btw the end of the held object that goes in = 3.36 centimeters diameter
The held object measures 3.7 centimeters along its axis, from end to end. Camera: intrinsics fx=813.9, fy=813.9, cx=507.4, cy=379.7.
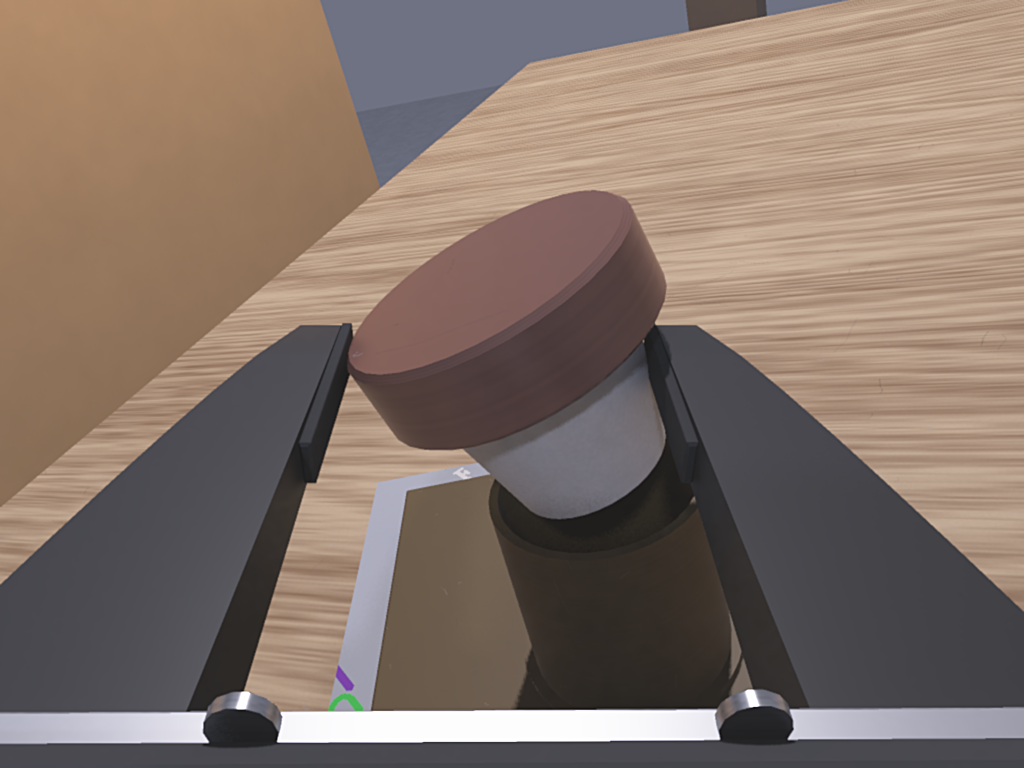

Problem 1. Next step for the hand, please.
Swing the held object's top 15° right, pivoting on its leading end. Then guide it straight in.
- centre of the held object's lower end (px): (591, 460)
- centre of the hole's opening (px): (596, 481)
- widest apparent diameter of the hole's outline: 204 px
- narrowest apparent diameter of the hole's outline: 125 px
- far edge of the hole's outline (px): (583, 426)
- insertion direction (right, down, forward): [0.23, 0.84, 0.49]
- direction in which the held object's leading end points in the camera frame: [0.48, 0.77, 0.43]
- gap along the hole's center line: 0.005 m
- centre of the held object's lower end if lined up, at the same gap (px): (591, 459)
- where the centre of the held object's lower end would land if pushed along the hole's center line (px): (596, 482)
